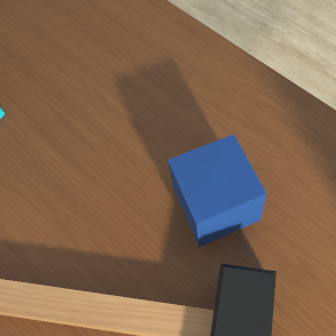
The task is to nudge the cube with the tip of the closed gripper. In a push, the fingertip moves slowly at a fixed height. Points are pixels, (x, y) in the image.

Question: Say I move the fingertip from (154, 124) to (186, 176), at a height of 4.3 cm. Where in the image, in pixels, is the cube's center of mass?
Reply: (216, 191)

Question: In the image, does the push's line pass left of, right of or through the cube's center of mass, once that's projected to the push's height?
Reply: Left of it

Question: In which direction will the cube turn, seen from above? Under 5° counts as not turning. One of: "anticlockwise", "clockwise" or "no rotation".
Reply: anticlockwise
